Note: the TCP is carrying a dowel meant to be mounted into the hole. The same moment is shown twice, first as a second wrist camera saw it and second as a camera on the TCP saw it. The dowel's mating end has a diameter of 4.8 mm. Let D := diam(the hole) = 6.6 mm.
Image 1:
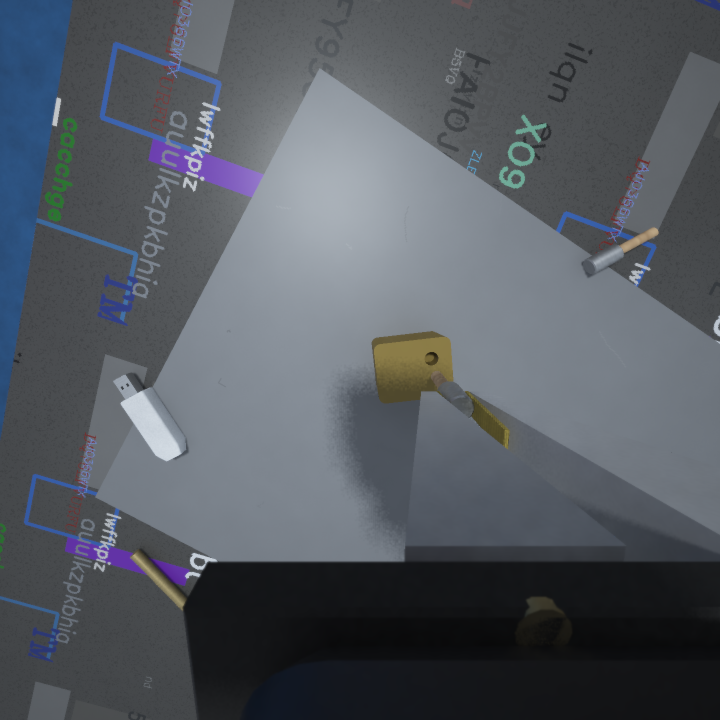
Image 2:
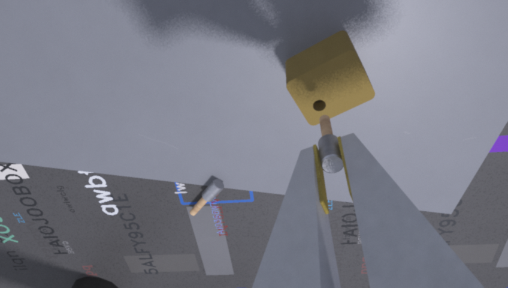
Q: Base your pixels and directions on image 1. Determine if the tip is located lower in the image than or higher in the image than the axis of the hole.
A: lower
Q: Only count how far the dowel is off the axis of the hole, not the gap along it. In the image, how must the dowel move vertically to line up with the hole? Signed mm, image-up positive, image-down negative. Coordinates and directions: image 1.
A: +3.9 mm
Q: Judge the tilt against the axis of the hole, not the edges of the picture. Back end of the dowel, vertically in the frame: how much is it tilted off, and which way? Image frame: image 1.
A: 4°, down
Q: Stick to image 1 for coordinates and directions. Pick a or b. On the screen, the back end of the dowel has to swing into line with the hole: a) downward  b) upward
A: b
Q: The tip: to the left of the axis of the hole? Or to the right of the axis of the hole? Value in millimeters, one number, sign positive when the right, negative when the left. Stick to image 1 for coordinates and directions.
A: -1.9
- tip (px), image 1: (436, 376)
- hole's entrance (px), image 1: (431, 358)
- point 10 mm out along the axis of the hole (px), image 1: (436, 362)
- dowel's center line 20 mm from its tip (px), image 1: (448, 392)
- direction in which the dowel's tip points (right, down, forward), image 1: [0.01, -0.24, 0.97]
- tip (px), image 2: (324, 119)
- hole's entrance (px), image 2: (319, 105)
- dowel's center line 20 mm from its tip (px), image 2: (328, 142)
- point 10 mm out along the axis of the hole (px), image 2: (321, 116)
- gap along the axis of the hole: 19.8 mm
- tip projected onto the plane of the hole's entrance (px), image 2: (320, 98)
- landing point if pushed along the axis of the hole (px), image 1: (427, 366)
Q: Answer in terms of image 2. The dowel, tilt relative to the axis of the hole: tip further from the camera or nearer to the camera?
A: further
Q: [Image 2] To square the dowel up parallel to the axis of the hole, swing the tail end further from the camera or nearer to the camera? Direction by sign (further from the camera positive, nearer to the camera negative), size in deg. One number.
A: 4
